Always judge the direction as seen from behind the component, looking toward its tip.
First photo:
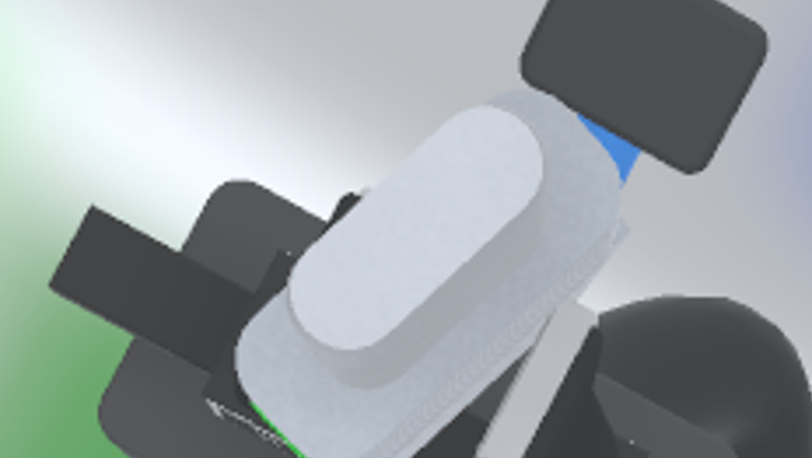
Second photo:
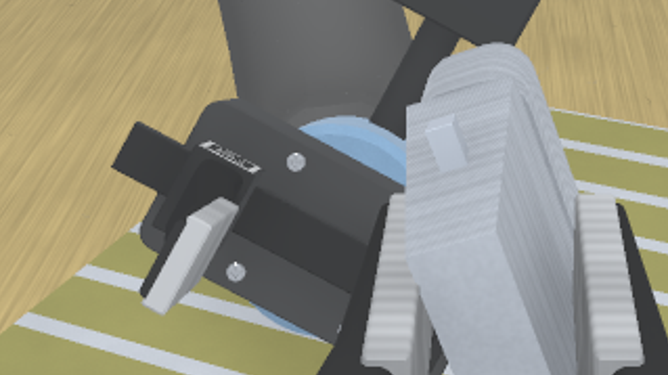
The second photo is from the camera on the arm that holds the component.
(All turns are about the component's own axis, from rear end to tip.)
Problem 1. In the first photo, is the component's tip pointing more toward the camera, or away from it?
Toward
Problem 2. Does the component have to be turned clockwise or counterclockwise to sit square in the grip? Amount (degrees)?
Clockwise, 19°
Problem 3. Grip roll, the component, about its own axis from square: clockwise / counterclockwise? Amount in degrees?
Counterclockwise, 19°
